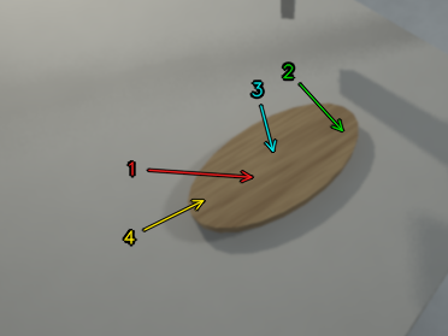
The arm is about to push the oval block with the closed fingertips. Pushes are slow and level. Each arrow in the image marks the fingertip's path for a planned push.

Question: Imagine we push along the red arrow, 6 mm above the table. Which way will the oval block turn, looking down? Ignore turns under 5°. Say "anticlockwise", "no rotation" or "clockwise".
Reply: anticlockwise
